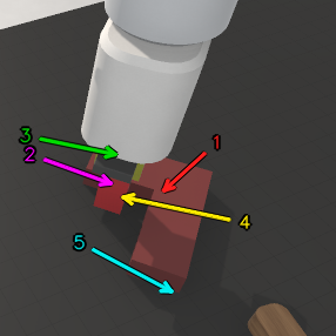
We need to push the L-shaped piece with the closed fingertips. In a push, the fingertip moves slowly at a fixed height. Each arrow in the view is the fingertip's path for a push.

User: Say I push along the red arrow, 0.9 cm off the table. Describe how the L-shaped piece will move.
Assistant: It slides along with almost no turn.
